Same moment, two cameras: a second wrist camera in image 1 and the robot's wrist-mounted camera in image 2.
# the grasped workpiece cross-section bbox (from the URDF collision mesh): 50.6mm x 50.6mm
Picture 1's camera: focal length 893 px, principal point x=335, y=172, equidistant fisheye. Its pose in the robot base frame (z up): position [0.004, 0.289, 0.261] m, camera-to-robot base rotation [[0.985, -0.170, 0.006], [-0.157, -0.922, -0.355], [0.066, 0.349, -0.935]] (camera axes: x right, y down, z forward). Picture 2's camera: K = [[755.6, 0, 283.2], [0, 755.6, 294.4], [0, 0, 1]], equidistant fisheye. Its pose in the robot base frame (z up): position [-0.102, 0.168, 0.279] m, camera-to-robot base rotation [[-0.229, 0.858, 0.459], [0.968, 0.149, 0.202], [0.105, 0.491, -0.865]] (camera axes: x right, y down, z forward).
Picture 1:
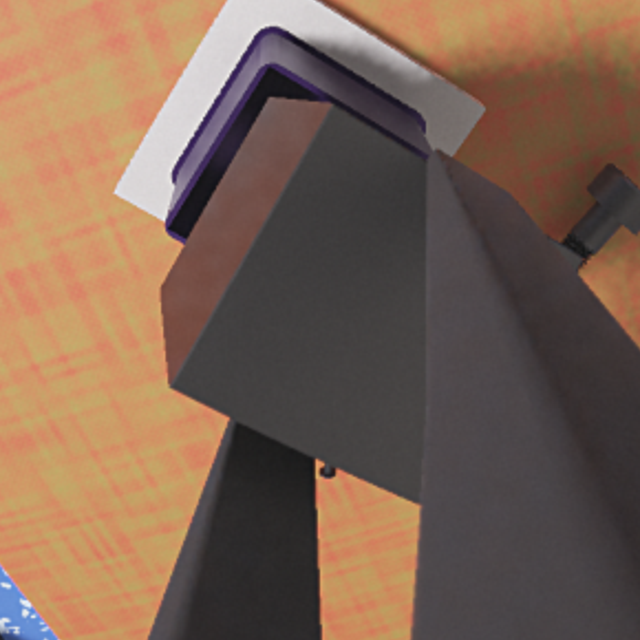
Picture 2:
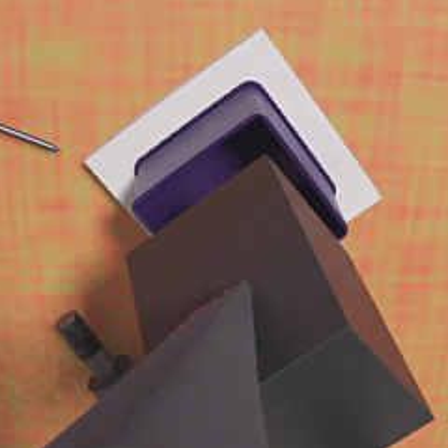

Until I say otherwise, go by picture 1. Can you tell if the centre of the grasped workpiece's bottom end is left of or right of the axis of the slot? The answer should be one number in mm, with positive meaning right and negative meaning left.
+0.4

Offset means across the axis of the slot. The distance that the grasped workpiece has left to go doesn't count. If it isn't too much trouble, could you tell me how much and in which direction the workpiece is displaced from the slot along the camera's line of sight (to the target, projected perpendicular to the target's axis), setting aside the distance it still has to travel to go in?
1.3 mm away from the camera

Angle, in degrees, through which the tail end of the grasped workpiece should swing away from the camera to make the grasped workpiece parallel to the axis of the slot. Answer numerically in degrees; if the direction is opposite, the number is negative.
+14

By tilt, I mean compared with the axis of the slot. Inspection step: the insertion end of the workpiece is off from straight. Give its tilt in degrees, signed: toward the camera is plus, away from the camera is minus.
-14°

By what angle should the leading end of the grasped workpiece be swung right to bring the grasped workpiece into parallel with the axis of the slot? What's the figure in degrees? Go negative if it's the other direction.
+9
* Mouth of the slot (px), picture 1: x=301, y=199
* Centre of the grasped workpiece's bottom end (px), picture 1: x=307, y=246
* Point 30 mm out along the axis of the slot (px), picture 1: x=305, y=248
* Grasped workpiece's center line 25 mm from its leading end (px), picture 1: x=329, y=267
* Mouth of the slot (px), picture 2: x=241, y=219
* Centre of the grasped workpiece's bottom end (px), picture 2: x=241, y=253
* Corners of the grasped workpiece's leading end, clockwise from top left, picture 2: x=125, y=254, x=265, y=152, x=348, y=253, x=222, y=337
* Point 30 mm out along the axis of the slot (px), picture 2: x=247, y=259
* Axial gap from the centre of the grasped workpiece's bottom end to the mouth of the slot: 26.1 mm
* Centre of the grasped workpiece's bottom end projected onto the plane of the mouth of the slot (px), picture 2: x=237, y=219
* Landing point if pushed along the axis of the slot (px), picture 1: x=303, y=203

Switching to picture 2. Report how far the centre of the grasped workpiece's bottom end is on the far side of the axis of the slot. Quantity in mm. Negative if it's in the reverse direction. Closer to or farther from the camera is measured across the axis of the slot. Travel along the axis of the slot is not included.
-0.2
